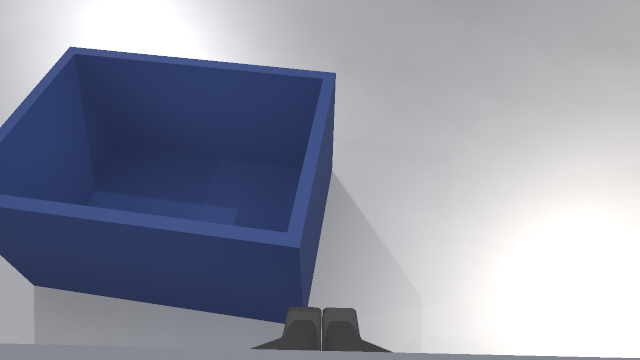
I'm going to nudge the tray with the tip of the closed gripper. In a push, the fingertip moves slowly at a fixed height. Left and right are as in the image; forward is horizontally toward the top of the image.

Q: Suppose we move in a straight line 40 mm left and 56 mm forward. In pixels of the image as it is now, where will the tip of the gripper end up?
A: (206, 169)

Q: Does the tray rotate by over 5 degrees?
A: Yes
